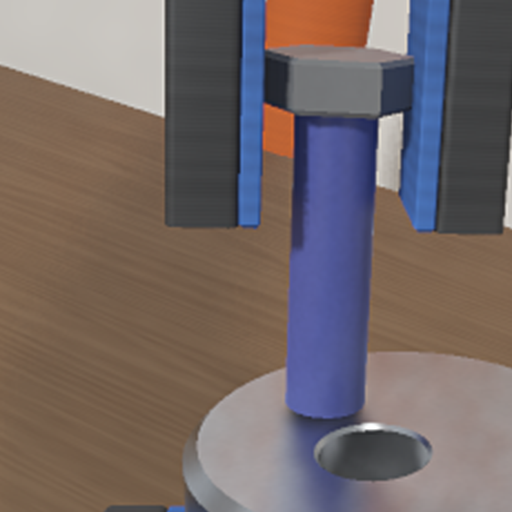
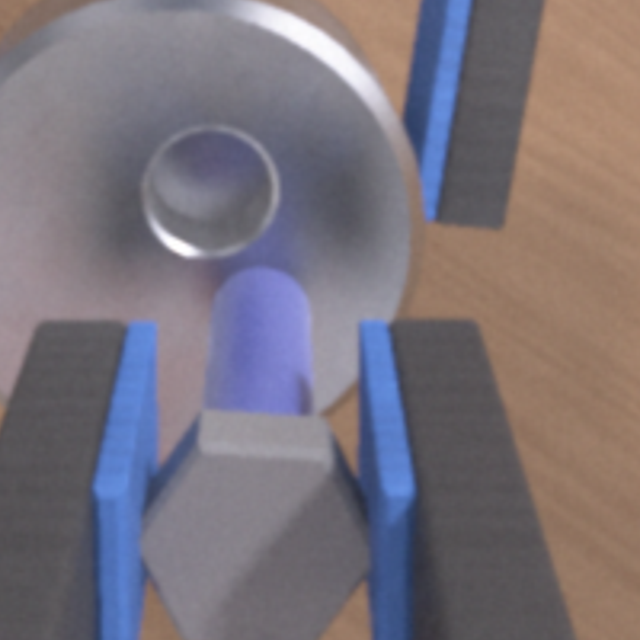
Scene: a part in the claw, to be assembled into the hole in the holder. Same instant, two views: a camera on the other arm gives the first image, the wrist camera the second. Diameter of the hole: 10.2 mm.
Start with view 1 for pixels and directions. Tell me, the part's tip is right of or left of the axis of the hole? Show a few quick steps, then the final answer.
Tip at (325, 401), hole at (373, 451)
Gap along the axis ≈ 0.4 mm
Pushed straight in, it lands at (325, 404)
Its miss has a component of 47.8 px left
Scale that way ≈ 10.38 px/mm
Offset = 47.8 / 10.38 = 4.6 mm
=> Left
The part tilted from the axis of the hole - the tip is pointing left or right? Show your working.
Tip at (325, 401)
30 mm back along its center line: (337, 105)
If it were straight, that would be at (320, 106)
The difference has a component of 17.4 px right
At about 10.74 px/mm, that's 17.4 / 10.74 = 1.6 mm
Its tail end leans asin(1.6 / 30) = 3° that way, so its tip points left
=> Left
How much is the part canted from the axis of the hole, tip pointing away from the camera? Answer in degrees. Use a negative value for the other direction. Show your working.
If it were straight, the part would be seen about 64° from end-on
It's seen about 66° from end-on
Its tail end leans 66 - 64 = 2° away from the camera, so its tip points toward the camera
=> -2
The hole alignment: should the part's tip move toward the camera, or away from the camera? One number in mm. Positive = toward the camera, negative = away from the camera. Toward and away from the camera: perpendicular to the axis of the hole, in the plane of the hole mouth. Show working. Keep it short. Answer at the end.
View 1: tip at (325, 401), hole at (373, 451)
View 2: tip at (260, 314), hole at (210, 192)
Let g be the gap along the axis, d the offset away from view 1's camera, and s the offset to the right in view 1
s ≈ -4.6 mm
In view 1 it looks 5.0 mm out along the axis: 0.88 g + 0.47 d + 0.01 s = 5.0
In view 2 it looks 10.0 mm out along the axis: 0.3 g + 0.95 d - 0.1 s = 10.0
Solving: g = 0.4 mm, d = 9.9 mm
=> 9.9
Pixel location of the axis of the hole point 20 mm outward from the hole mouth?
(372, 244)
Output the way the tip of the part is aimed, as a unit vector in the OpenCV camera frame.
[-0.06, 0.97, 0.25]
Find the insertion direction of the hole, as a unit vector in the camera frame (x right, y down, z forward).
[-0.01, 0.96, 0.28]
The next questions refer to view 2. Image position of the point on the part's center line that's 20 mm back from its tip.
(257, 432)
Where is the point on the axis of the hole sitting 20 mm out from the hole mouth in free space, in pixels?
(214, 282)
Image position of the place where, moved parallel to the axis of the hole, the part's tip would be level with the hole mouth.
(260, 312)
